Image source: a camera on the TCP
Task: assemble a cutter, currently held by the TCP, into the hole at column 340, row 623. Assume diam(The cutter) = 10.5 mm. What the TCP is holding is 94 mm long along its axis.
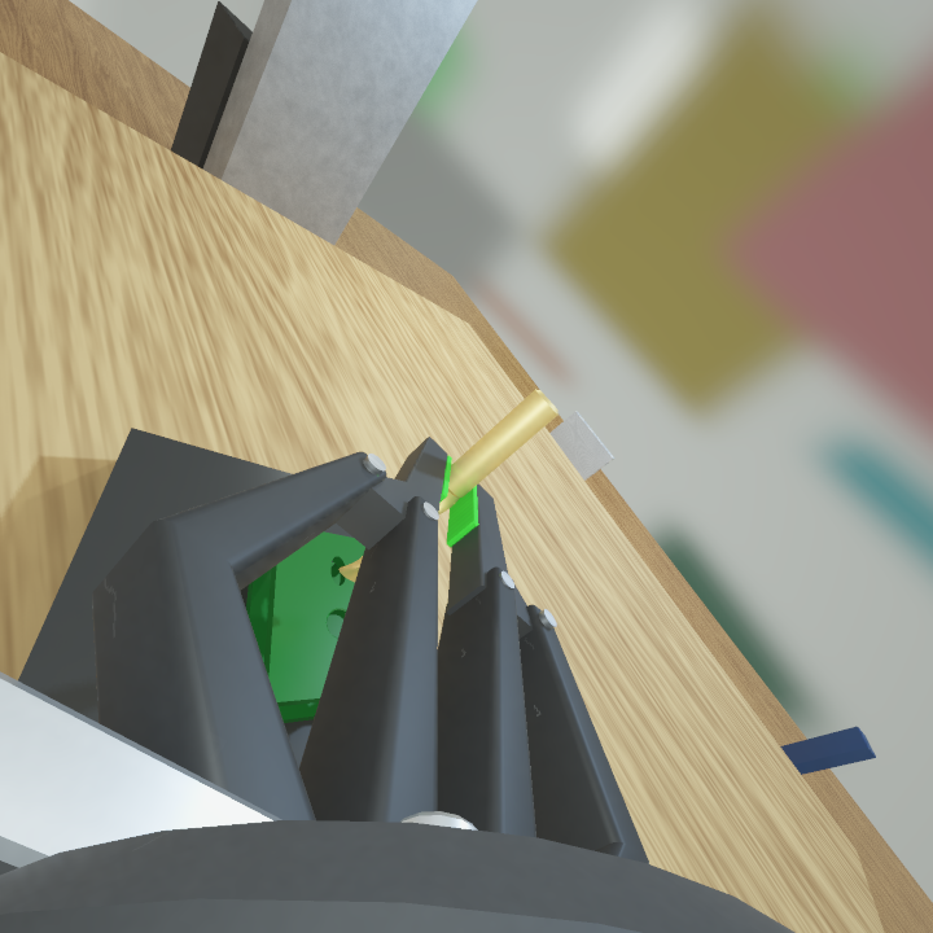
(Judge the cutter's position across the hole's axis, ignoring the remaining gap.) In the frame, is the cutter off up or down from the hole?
up
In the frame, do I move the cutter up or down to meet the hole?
down
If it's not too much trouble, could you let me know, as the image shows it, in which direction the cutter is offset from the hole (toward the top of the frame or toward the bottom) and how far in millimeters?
Toward the top of the frame, 11 mm
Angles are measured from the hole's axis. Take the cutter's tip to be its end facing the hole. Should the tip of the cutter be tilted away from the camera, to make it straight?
Yes
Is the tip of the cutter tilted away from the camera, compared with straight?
No
